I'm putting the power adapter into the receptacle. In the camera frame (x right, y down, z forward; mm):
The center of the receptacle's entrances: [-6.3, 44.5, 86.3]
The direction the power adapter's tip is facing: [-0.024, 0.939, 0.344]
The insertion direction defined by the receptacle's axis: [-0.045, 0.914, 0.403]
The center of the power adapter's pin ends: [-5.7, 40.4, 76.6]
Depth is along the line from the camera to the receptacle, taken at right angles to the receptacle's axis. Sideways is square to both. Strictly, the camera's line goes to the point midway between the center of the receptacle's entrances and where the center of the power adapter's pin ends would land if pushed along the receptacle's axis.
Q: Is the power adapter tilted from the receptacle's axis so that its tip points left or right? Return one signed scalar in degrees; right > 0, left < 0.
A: +1
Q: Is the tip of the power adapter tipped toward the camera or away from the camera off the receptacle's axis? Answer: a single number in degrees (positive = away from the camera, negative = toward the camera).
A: -4
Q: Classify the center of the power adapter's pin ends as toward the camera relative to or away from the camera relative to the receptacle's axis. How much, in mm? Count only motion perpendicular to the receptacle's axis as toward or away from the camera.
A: toward, 7.2 mm
